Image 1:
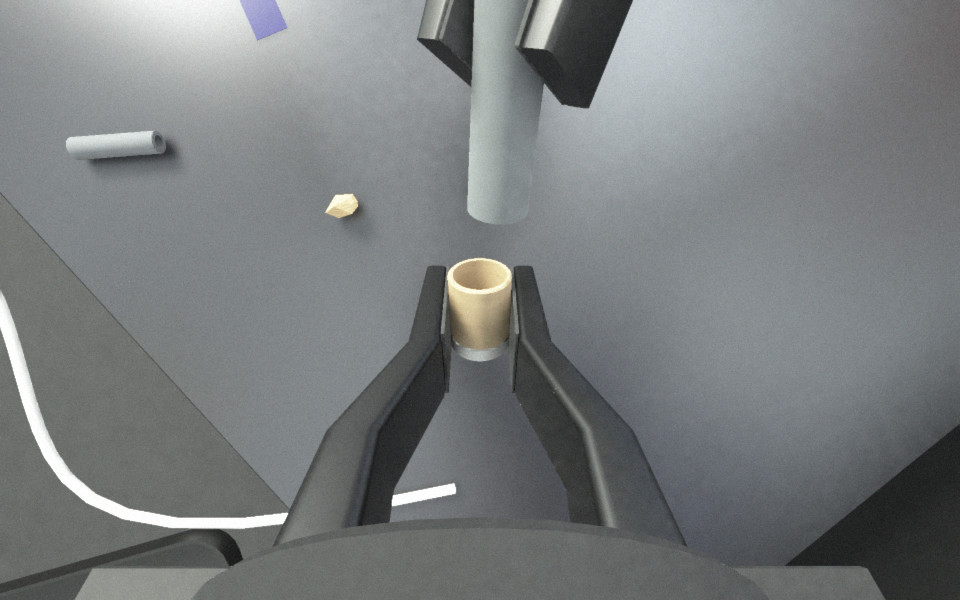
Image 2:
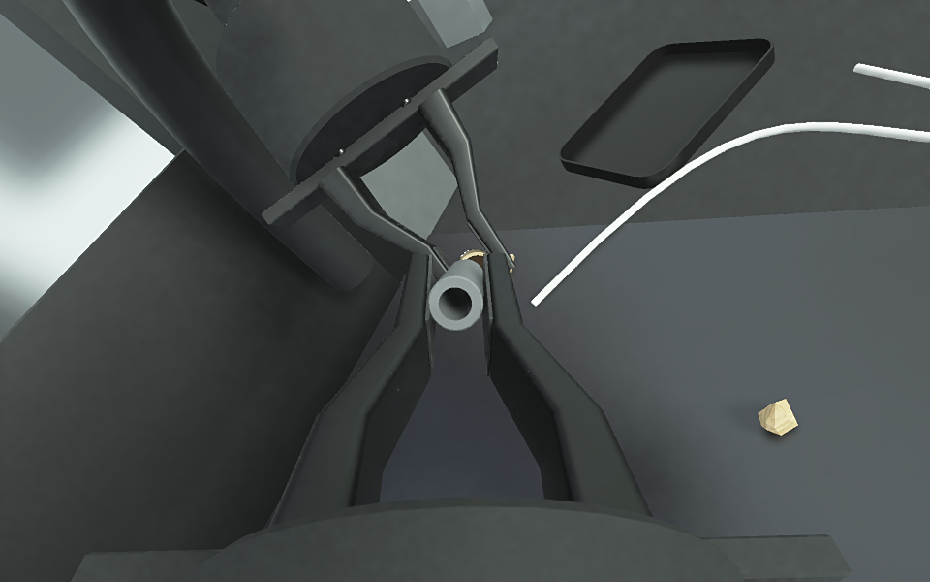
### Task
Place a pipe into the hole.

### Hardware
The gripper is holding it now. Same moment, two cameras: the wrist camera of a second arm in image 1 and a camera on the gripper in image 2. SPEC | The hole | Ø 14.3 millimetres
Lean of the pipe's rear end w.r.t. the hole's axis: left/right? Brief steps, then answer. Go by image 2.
Tip at [465, 278]
50 mm back along its center line: [456, 302]
If it were straight, that would be at [468, 301]
The difference has a component of 12.9 px left
At about 3.91 px/mm, that's 12.9 / 3.91 = 3.3 mm
Its rear end leans asin(3.3 / 50) = 4° that way, so its tip points right
Answer: left

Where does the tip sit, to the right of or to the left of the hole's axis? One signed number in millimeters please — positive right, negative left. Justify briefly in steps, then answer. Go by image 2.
Tip at [465, 278], hole at [477, 272]
Gap along the axis ≈ 19.7 mm
Pushed straight in, it lands at [464, 272]
Its miss has a component of 12.9 px left
Scale that way ≈ 2.44 px/mm
Offset = 12.9 / 2.44 = 5.3 mm
Answer: -5.3

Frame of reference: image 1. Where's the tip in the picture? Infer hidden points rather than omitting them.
[497, 209]

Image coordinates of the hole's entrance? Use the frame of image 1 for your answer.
[479, 274]

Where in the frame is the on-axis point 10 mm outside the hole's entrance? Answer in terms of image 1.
[479, 240]

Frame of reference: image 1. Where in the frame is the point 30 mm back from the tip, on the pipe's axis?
[509, 66]

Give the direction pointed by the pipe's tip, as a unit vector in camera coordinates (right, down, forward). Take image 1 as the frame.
[-0.05, 0.78, 0.62]

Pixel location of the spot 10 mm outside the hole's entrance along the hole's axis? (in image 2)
[478, 275]

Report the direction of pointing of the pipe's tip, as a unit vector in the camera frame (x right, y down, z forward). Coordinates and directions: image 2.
[0.05, -0.15, 0.99]

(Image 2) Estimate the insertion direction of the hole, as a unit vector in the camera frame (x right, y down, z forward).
[-0.02, -0.15, 0.99]

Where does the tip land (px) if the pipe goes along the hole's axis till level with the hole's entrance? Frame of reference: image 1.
[496, 281]
